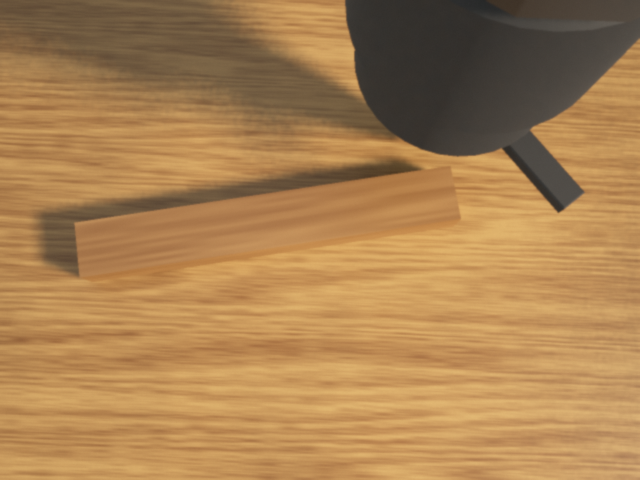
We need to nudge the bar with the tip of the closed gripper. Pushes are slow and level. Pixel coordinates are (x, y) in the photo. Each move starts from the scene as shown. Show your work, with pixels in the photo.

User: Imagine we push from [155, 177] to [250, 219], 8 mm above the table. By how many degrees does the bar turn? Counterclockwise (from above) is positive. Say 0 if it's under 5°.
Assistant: Center of mass: [269, 224]
Looking along the push, its line passes 1 mm right of the center of mass.
The fingertip meets that side 57° from head-on, so it slides along it, and the force ends up right of the center of mass.
That turns it counterclockwise.
Answer: 11

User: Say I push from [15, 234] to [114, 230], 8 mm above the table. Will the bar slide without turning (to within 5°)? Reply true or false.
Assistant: Center of mass: [269, 224]
The line of the push goes through the center of mass.
That leaves almost no lever to turn it.
Answer: true

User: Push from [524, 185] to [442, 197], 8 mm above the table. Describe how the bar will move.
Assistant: Center of mass: [269, 224]
The line of the push goes through the center of mass.
That leaves almost no lever to turn it.
Answer: It slides along with almost no turn.

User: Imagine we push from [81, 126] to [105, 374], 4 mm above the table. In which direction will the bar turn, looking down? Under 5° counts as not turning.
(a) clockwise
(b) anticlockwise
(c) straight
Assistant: Center of mass: [269, 224]
Looking along the push, its line passes 73 mm right of the center of mass.
Pushing on the right turns it counterclockwise.
Answer: b

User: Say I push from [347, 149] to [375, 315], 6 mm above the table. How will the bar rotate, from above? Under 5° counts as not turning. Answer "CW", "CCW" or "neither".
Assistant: Center of mass: [269, 224]
Looking along the push, its line passes 37 mm left of the center of mass.
Pushing on the left turns it clockwise.
Answer: CW

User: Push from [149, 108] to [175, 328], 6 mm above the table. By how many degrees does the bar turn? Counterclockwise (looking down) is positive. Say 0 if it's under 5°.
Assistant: Center of mass: [269, 224]
Looking along the push, its line passes 43 mm right of the center of mass.
Pushing on the right turns it counterclockwise.
Answer: 35
